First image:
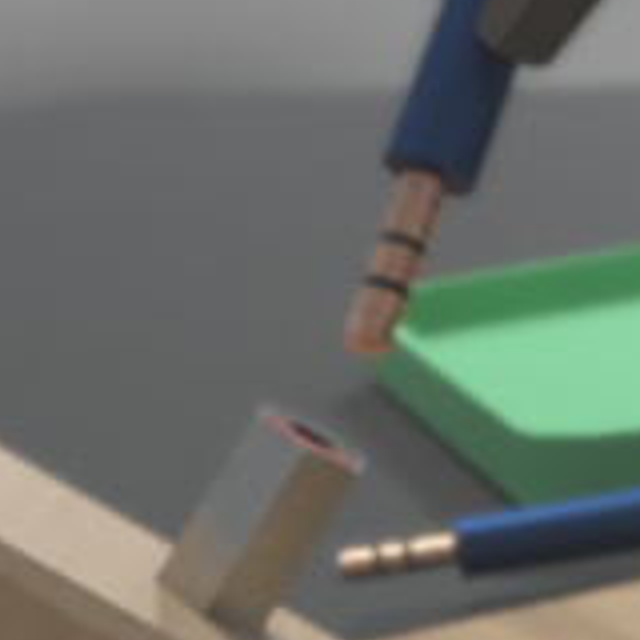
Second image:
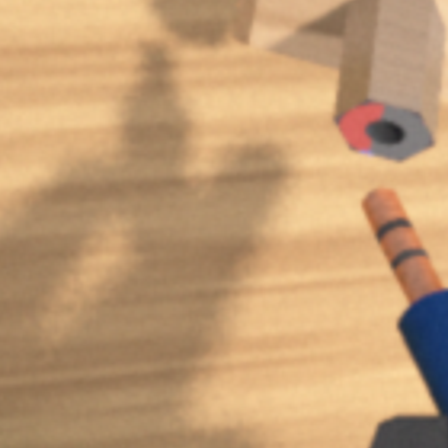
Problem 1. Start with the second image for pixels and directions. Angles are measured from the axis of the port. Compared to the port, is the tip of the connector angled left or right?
Left.
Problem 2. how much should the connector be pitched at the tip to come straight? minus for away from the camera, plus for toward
+8°
